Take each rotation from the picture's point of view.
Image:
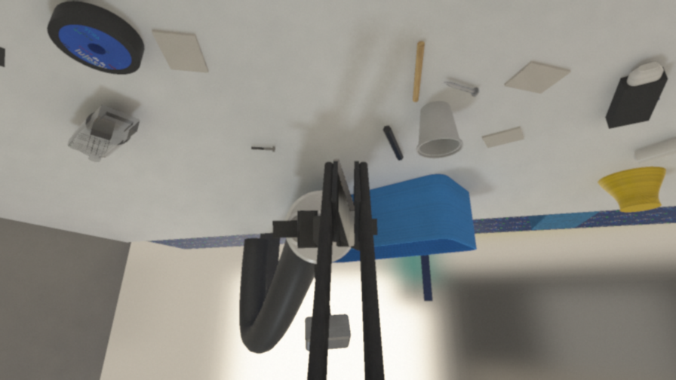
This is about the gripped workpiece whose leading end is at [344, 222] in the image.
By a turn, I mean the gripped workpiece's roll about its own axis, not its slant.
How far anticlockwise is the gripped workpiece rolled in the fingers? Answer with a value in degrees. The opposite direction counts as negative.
15
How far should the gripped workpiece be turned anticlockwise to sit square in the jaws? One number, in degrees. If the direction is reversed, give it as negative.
-15
